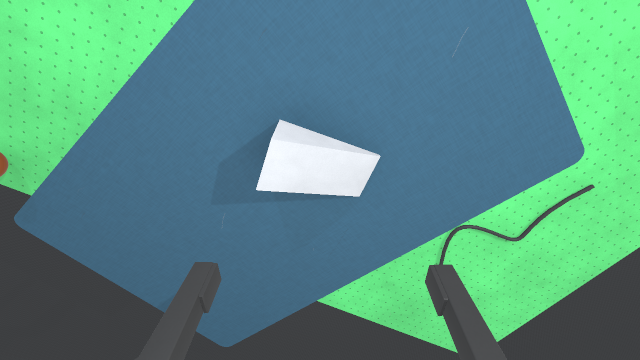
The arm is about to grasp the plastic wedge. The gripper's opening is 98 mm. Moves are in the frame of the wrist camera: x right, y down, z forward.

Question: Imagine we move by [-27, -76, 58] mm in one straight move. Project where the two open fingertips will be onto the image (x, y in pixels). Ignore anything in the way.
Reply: [210, 132] and [354, 133]

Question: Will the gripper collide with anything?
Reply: No

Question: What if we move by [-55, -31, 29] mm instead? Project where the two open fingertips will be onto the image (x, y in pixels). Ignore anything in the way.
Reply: [142, 200] and [311, 201]

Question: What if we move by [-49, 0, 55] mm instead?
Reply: [175, 244] and [321, 246]

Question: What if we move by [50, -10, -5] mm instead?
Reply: [324, 252] and [539, 254]

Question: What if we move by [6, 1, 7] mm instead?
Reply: [236, 267] and [433, 269]

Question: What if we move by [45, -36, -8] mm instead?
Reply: [313, 196] and [533, 197]

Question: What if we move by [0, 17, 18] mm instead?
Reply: [231, 291] and [414, 294]
